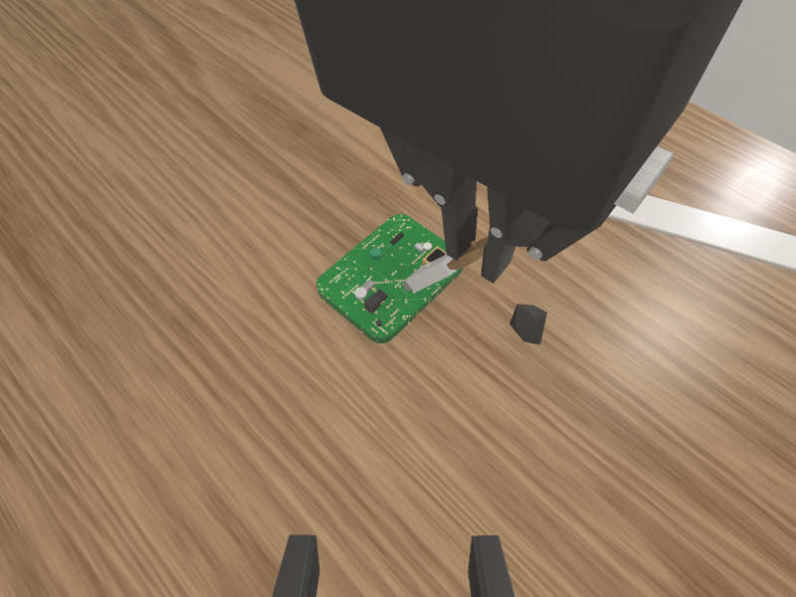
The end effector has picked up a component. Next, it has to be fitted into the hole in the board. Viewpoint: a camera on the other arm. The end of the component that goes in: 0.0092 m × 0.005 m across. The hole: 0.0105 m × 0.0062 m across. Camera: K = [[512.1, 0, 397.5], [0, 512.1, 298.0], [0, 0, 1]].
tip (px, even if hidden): (410, 283)
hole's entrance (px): (435, 256)
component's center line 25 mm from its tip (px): (430, 273)
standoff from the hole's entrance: 3.6 mm
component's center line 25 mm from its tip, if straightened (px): (411, 256)
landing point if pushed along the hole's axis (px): (410, 286)
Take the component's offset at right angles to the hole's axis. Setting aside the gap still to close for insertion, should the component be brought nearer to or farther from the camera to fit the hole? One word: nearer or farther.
farther
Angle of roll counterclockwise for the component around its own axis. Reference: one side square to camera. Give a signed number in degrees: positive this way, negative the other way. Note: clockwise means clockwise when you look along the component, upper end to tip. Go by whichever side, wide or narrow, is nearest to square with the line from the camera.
12.9
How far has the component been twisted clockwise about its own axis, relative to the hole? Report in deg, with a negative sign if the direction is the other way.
2.2
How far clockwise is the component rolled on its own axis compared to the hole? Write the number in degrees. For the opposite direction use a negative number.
2.2
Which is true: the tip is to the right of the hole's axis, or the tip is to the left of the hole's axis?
left
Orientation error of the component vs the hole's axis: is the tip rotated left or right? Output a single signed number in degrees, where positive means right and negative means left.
-24.0
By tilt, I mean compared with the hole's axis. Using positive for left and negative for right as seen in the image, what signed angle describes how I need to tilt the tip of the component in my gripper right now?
-24.0°
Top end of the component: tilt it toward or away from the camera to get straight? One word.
away
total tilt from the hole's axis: 30.7°
